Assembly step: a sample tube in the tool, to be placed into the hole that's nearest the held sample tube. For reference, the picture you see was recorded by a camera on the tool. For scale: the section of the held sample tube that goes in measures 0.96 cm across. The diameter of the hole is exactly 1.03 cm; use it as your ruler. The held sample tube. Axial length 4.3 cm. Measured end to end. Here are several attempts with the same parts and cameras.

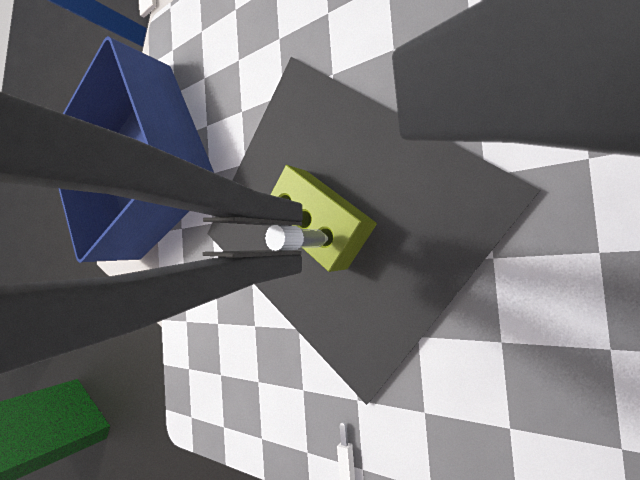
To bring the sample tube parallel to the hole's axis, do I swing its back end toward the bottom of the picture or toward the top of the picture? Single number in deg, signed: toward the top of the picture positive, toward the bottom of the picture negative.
0
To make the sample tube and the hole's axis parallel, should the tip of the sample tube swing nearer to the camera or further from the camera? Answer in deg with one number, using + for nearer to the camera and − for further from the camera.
-2
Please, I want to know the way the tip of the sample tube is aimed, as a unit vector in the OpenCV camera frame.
[0.57, 0.01, 0.82]

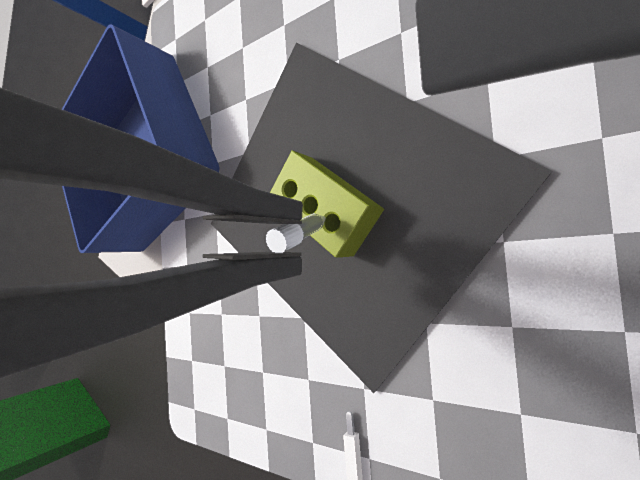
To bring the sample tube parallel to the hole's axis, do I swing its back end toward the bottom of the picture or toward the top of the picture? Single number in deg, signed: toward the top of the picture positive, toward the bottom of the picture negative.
+18
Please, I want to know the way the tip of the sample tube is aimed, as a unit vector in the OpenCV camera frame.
[0.52, -0.30, 0.80]

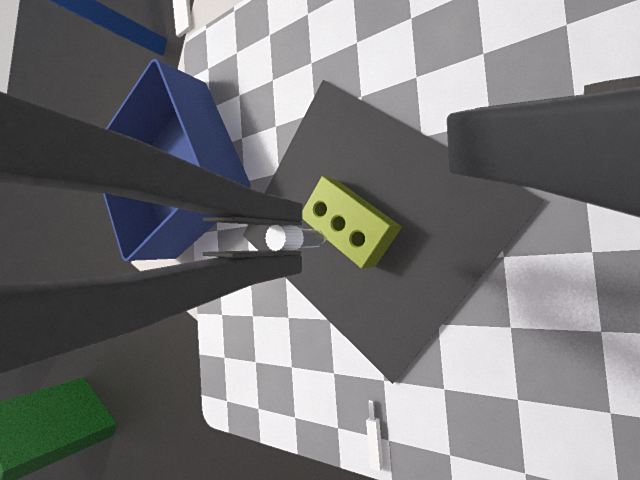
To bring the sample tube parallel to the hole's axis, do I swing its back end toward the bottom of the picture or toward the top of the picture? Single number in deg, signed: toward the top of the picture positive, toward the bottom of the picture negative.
0
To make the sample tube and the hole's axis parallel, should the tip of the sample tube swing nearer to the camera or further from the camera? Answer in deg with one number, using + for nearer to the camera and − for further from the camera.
0
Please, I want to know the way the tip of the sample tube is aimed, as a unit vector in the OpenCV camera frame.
[0.54, 0.00, 0.84]

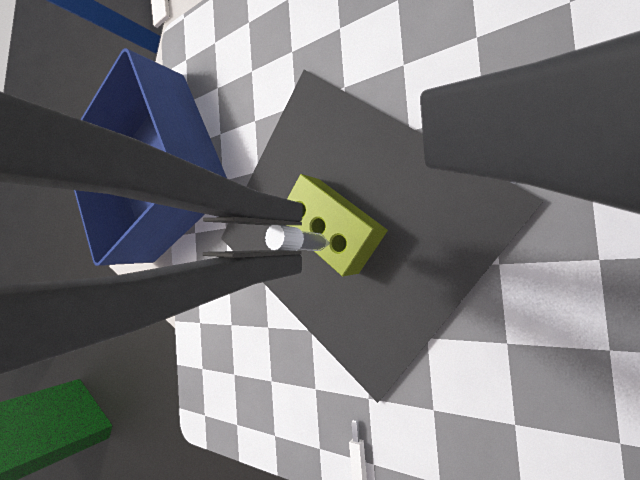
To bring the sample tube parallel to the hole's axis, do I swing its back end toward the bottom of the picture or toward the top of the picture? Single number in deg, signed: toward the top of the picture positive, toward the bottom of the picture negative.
-4
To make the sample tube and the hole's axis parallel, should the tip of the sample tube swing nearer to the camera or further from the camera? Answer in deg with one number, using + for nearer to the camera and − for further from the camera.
-3
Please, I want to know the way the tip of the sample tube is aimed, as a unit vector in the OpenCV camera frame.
[0.59, 0.08, 0.80]
